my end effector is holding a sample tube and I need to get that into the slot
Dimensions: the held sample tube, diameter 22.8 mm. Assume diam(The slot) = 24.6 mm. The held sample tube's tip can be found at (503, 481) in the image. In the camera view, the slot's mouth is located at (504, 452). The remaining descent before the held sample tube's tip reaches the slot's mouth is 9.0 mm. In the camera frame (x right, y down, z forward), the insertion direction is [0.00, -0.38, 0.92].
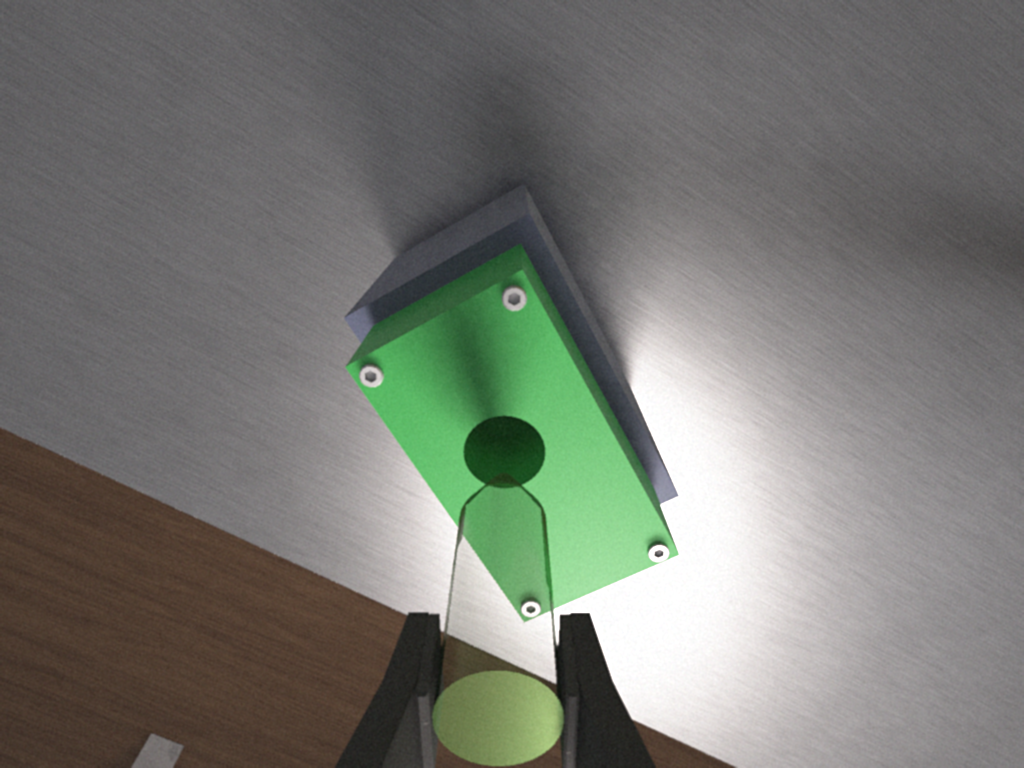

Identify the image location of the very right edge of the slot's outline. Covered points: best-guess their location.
(545, 453)
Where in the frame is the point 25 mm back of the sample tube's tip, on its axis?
(502, 533)
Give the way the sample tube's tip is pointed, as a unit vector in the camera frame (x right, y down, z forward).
[0.00, -0.38, 0.92]
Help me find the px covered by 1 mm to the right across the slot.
3.4
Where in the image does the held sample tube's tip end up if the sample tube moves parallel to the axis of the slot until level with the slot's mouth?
(504, 465)
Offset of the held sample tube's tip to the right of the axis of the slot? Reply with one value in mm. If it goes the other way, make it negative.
0.0
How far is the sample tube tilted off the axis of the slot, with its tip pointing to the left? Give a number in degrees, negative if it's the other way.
0
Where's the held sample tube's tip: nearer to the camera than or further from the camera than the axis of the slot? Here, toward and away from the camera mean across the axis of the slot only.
Further
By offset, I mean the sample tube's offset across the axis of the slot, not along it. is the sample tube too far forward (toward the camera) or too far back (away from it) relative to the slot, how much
too far back, 4.3 mm
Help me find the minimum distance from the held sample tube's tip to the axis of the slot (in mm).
4.3
